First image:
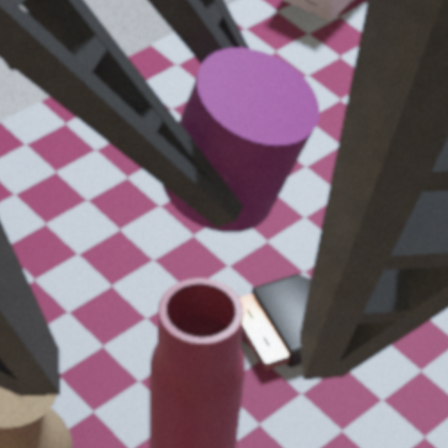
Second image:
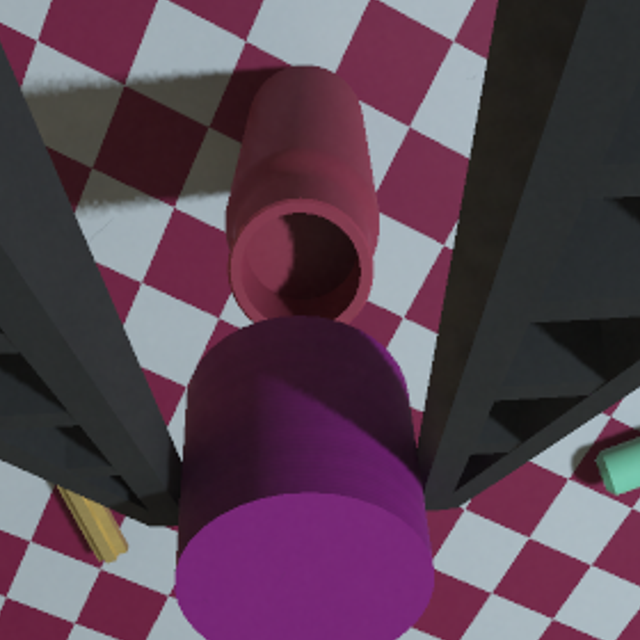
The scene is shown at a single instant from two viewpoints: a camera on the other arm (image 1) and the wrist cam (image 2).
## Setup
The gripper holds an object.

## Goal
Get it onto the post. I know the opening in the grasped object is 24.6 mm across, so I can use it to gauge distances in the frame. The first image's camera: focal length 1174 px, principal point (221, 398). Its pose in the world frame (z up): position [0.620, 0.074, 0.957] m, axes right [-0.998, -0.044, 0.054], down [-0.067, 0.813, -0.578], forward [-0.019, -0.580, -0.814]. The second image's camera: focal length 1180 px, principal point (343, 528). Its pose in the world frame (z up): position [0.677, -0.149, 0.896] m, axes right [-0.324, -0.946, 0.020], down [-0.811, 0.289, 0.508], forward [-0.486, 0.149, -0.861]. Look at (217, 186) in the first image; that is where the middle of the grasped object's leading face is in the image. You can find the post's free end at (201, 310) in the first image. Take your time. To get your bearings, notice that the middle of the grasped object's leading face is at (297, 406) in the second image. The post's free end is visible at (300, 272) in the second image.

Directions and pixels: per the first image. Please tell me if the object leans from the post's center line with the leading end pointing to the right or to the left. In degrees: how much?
15 degrees left
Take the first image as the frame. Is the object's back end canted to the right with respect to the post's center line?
yes
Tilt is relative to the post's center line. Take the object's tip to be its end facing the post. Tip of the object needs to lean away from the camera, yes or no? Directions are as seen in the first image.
No
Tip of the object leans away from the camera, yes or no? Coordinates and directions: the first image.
Yes
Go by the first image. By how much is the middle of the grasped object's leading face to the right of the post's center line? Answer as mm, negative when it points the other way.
1.9
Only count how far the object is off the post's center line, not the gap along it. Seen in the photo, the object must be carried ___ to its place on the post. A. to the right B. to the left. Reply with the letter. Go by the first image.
B
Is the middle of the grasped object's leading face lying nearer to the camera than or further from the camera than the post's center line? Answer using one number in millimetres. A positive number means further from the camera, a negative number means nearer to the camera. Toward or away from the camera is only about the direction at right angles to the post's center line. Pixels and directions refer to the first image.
-0.5
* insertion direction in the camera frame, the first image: [-0.05, 0.58, 0.81]
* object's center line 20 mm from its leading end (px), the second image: (302, 519)
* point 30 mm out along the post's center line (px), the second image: (298, 343)
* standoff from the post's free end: 46.1 mm
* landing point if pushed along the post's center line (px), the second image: (301, 284)
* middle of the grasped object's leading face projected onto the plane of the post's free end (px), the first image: (208, 312)
